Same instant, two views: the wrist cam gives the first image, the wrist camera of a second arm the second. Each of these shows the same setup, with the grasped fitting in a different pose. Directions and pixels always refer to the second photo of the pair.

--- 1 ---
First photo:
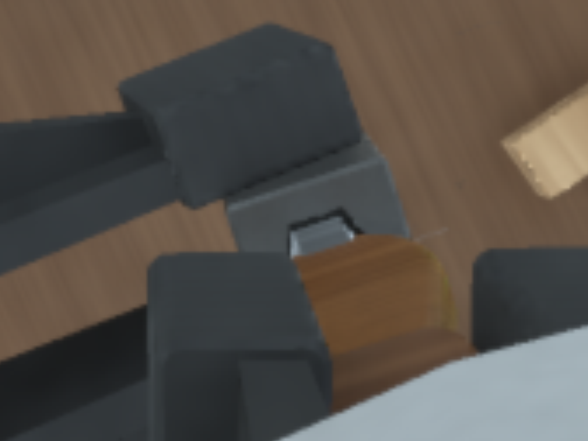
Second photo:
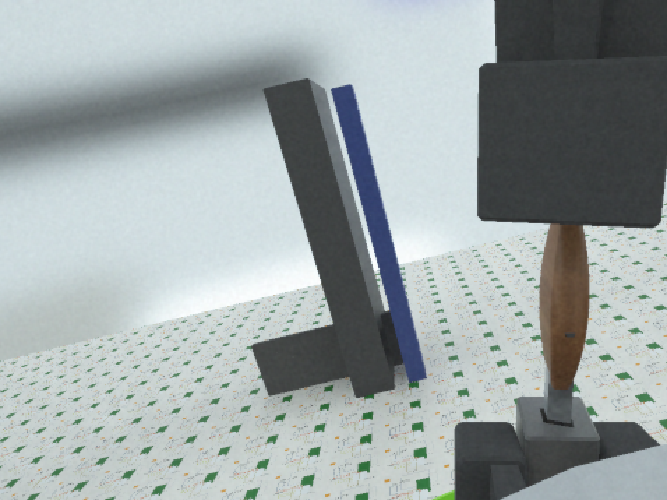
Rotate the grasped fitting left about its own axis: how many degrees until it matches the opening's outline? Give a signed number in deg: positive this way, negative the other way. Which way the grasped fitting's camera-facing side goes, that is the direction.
0
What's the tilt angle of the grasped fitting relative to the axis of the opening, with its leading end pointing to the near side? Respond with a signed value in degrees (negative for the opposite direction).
0
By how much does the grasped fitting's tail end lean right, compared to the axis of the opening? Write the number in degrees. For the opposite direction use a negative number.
0
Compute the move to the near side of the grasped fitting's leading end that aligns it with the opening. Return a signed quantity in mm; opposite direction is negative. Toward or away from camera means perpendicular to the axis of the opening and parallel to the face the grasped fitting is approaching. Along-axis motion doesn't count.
0
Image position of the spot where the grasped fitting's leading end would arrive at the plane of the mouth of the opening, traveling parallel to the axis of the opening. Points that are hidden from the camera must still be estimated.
(555, 416)
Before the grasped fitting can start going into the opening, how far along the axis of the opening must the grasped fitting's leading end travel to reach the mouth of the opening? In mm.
0 mm

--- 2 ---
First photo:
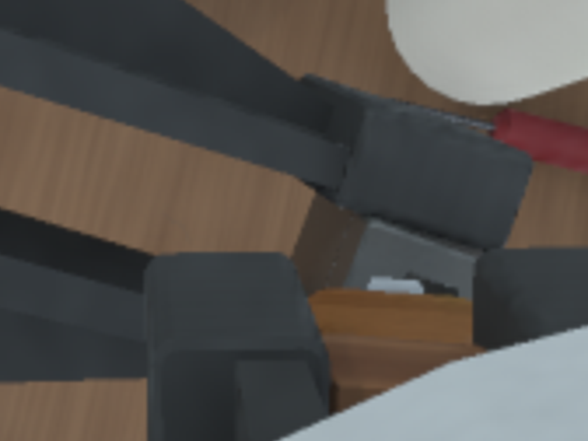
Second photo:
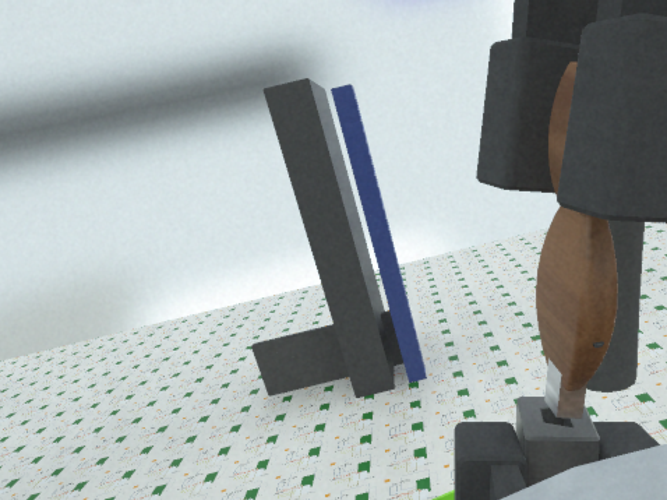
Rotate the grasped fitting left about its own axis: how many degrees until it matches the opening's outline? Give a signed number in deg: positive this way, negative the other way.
+18
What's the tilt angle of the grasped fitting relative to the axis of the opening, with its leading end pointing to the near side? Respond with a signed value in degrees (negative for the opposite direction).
-12
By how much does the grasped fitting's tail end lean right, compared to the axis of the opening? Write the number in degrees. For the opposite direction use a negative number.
+2
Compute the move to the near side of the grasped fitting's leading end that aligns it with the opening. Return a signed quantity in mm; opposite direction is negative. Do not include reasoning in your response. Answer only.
-3
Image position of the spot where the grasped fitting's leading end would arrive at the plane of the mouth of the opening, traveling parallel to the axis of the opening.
(559, 426)
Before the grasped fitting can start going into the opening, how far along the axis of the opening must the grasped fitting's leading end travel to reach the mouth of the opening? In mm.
3 mm

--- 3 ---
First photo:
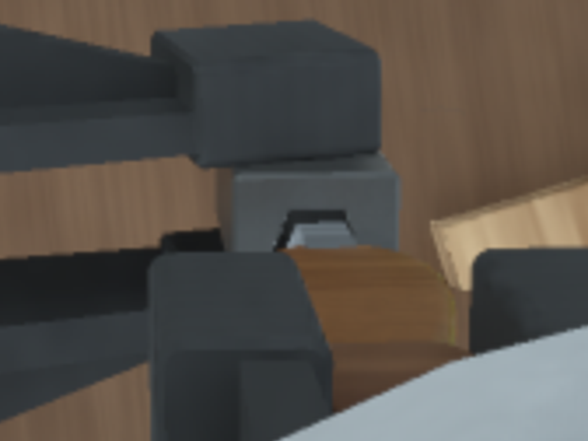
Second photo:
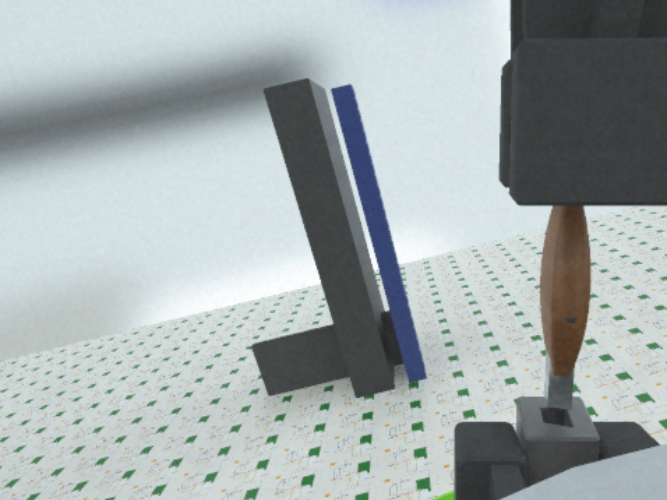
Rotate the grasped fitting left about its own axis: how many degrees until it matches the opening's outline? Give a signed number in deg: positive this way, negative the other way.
0
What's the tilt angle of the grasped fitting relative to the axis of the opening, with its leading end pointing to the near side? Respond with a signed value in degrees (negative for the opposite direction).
0
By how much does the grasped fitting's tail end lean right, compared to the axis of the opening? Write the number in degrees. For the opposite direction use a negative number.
0
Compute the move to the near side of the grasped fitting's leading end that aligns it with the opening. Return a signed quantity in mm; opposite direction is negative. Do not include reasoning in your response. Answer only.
0
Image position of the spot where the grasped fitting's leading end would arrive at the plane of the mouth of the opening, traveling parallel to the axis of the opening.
(555, 415)
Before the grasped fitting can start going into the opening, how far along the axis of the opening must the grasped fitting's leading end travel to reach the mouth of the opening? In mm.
2 mm

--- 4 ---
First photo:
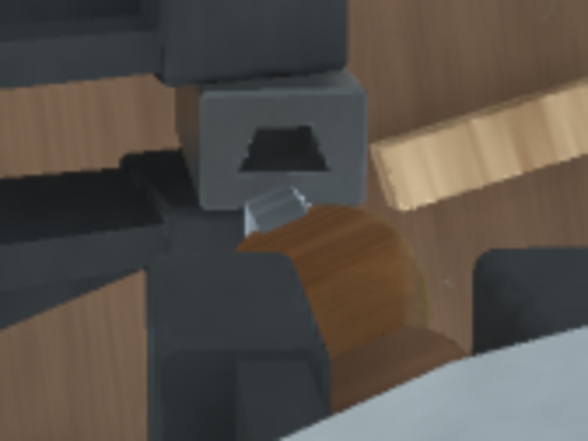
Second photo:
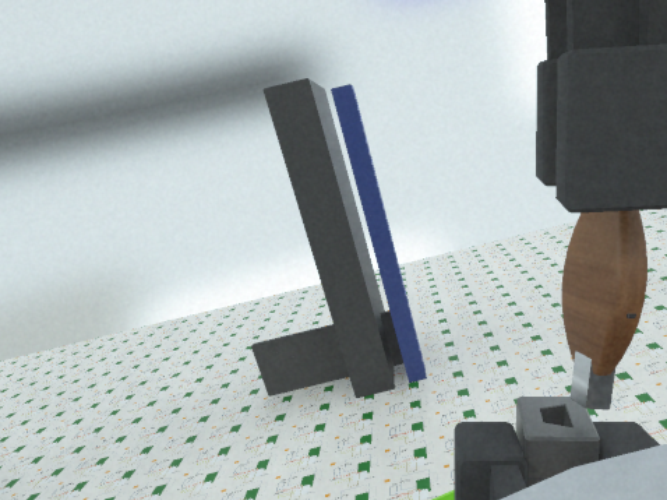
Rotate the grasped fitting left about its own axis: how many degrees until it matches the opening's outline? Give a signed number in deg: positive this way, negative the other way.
+22
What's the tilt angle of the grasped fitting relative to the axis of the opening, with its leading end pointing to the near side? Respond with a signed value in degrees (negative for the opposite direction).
+4
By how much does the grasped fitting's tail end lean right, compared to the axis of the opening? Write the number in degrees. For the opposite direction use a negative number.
+2
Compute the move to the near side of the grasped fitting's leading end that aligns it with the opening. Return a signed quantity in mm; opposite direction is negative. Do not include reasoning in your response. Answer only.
0
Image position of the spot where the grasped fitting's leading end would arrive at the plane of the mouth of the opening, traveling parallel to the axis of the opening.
(585, 419)
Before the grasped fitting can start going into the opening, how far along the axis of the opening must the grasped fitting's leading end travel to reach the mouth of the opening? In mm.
3 mm
